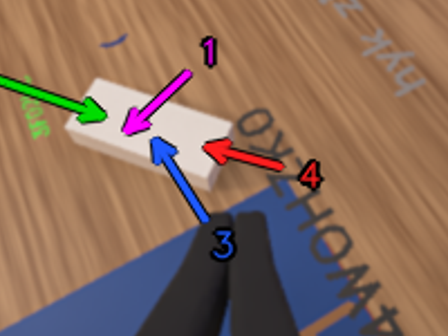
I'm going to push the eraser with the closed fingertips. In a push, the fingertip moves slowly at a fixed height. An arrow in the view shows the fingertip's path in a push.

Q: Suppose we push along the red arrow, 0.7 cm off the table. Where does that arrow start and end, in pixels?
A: From (280, 166) to (208, 147)

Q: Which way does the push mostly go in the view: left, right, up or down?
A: left

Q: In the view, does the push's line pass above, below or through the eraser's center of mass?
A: Through it

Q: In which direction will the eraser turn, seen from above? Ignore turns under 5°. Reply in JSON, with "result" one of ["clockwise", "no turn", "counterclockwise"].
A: {"result": "no turn"}
